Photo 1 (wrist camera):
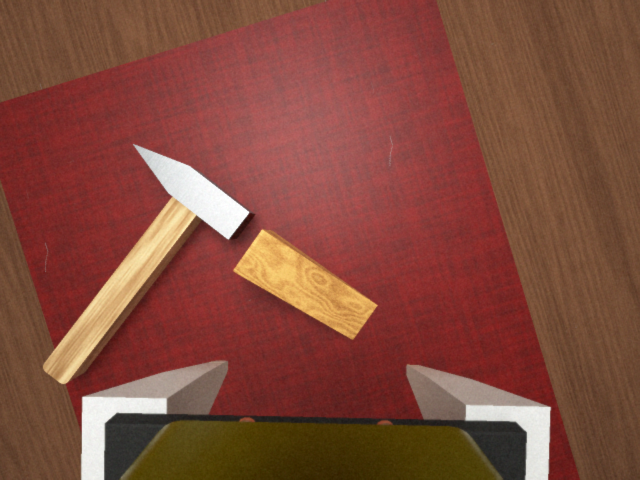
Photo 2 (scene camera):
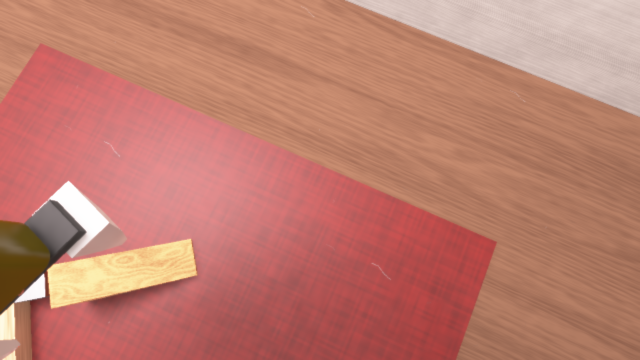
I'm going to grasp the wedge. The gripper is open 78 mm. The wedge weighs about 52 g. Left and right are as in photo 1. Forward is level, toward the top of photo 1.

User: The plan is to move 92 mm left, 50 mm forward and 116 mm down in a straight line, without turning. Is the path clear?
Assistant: No.
